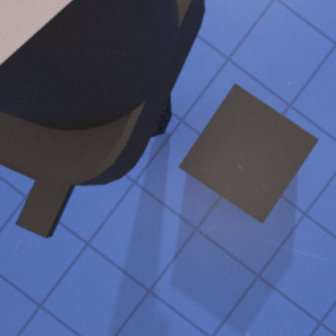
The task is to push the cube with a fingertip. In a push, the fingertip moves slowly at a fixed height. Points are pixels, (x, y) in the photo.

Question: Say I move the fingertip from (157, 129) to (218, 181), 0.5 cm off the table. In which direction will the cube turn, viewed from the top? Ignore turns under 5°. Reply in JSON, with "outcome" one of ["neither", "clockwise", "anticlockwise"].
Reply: {"outcome": "anticlockwise"}
